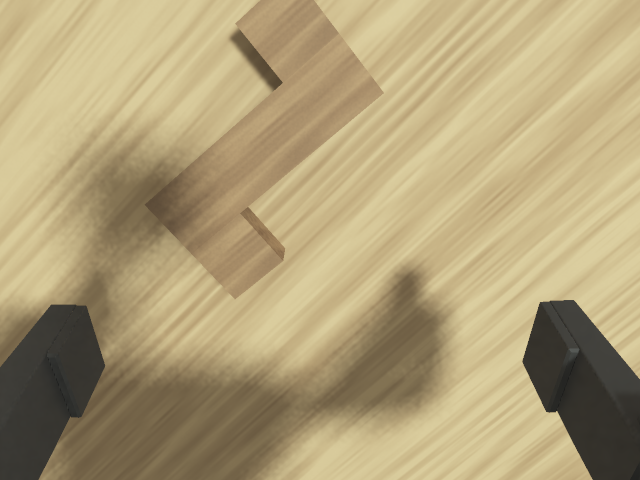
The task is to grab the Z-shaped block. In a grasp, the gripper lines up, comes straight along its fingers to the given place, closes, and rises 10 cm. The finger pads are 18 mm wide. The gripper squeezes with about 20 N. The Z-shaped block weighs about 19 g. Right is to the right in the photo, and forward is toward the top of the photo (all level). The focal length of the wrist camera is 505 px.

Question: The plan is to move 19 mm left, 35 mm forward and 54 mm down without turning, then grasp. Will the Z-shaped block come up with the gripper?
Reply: Yes.
